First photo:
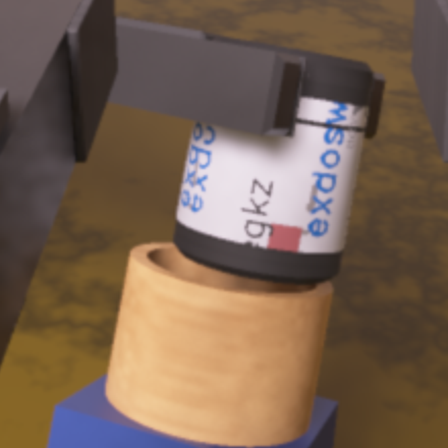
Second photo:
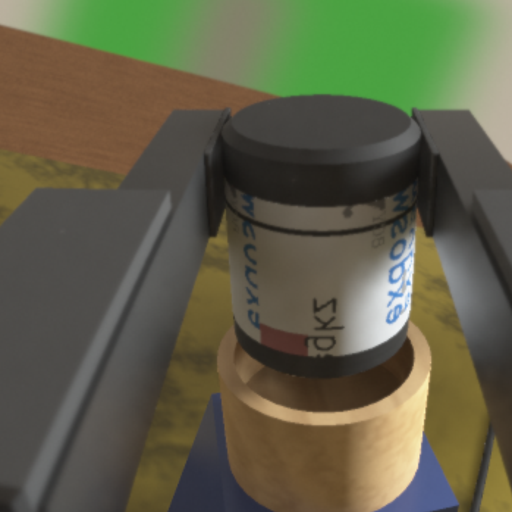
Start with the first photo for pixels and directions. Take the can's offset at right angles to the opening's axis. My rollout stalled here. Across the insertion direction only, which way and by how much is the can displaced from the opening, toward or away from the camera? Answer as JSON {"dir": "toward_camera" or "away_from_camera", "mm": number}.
{"dir": "toward_camera", "mm": 1.7}
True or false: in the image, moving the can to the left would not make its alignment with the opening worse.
True
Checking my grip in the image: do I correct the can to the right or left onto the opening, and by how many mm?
Left, 5.0 mm
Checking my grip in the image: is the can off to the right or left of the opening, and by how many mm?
Right, 5.0 mm
